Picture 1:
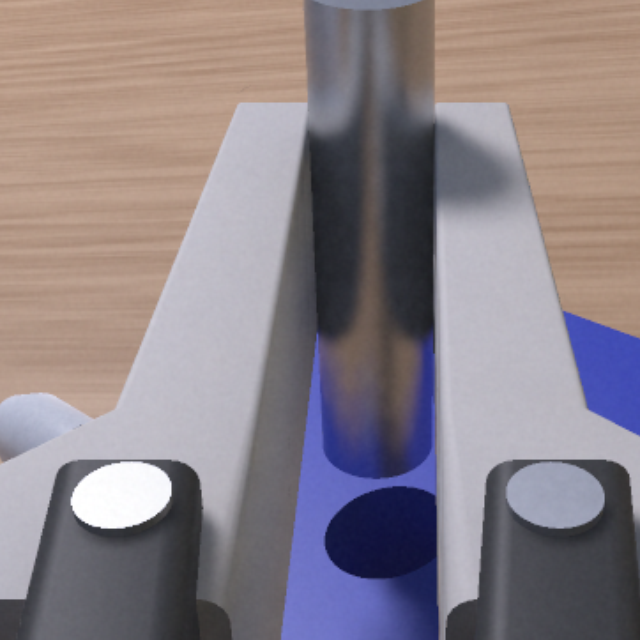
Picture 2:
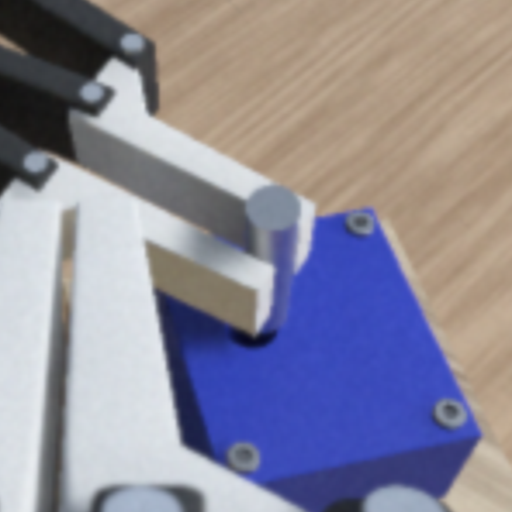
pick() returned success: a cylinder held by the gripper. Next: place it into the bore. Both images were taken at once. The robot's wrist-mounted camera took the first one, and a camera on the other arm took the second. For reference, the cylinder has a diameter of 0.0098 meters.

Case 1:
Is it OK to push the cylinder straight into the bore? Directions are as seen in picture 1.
No. Swing the cylinder's top 9 deg to the left, pivoting on its tip. Shift the cylinder 0.8 mm to the left and 2.3 mm toward the viewer. Then guide it straight in.
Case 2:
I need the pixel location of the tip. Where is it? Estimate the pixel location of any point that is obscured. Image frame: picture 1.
(377, 442)
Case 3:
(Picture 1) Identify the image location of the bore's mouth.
(388, 530)
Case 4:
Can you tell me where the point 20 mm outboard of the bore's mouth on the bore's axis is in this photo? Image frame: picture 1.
(348, 353)
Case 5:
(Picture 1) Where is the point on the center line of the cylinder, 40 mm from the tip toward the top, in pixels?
(369, 21)
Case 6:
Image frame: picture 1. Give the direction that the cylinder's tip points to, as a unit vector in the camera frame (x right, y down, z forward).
[0.00, 0.88, 0.48]
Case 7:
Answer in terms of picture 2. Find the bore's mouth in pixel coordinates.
(251, 326)
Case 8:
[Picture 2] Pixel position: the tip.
(264, 311)
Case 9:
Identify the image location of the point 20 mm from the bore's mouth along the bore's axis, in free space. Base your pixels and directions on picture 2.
(261, 273)
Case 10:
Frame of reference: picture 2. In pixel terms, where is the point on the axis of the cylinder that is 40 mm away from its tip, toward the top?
(272, 215)
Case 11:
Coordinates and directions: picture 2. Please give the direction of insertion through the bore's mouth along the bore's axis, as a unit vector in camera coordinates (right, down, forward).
[0.01, 0.58, 0.81]
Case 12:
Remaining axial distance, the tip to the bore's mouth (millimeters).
8.3 mm
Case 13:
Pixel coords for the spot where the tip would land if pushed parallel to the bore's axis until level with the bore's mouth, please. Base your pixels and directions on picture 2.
(259, 332)
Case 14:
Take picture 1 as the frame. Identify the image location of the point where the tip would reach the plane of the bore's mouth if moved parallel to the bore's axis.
(392, 511)
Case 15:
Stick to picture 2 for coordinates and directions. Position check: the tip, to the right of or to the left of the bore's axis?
Right
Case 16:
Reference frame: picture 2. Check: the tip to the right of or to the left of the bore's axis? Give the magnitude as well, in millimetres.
Right, 2.1 mm
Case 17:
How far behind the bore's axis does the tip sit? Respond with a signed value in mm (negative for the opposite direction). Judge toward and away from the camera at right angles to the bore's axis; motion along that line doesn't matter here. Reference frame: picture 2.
-1.2
